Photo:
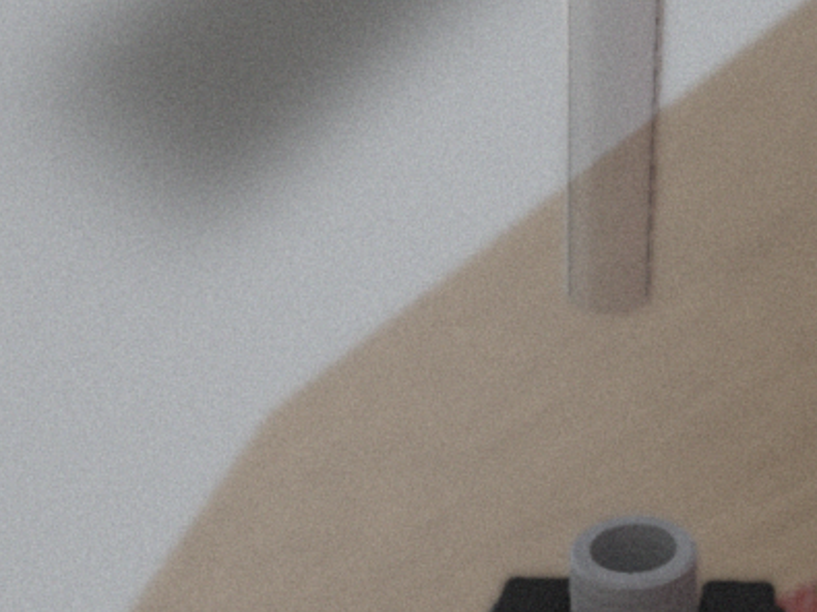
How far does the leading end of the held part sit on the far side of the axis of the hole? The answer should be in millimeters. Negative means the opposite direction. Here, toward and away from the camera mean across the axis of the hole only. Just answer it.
-0.5
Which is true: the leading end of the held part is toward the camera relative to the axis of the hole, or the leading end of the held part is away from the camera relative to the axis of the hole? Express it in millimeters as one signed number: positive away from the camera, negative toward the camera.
-0.5
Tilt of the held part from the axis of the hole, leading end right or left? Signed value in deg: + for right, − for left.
-3
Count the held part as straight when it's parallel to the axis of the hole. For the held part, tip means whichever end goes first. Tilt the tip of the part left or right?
Right
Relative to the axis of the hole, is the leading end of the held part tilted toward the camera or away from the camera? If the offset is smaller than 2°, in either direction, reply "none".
away
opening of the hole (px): [633, 547]
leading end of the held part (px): [608, 292]
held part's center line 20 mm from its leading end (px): [613, 58]
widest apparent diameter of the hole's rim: 88 px
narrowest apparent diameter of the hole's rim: 49 px
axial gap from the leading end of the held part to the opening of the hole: 25.1 mm
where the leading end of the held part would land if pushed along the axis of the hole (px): [617, 551]
